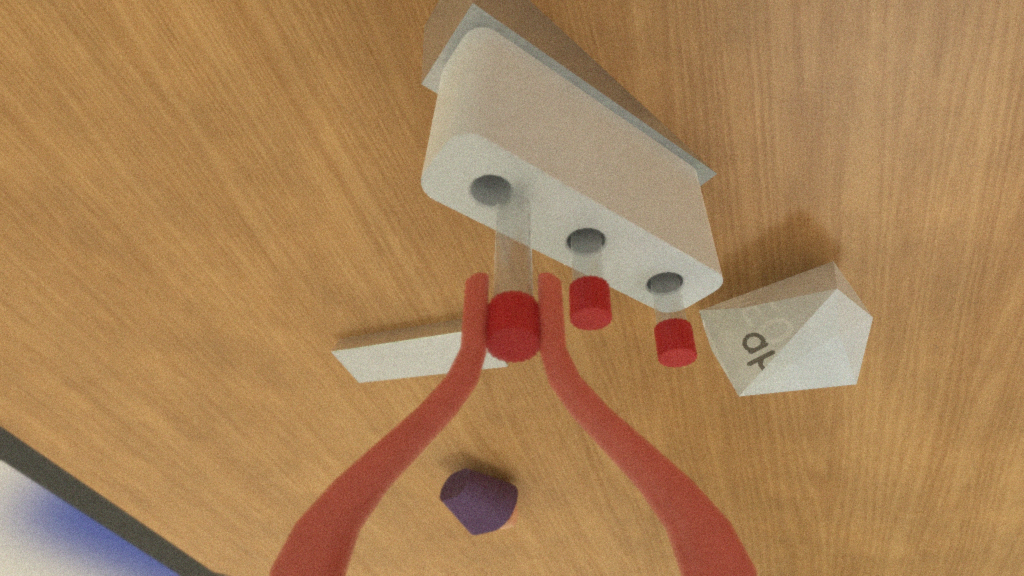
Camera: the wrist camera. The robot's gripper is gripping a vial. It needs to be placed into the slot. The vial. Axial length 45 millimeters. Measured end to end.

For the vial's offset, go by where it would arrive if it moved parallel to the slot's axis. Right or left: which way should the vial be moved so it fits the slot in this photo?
left
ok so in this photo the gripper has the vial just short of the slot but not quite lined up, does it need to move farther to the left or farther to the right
farther to the left
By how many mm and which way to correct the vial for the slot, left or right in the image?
5.7 mm left
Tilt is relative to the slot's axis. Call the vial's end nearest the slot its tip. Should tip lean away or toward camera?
toward
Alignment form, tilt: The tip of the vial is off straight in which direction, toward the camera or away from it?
The tip is off straight by 9° away from the camera.
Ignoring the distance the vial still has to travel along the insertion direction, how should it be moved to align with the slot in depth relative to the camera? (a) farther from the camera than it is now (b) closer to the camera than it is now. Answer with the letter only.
b
